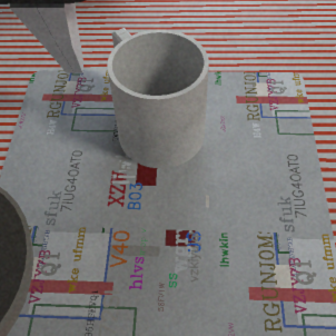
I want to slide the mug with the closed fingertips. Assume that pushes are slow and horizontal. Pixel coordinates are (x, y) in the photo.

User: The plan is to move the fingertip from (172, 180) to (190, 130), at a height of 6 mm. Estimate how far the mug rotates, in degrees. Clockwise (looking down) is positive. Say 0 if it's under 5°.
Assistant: -32
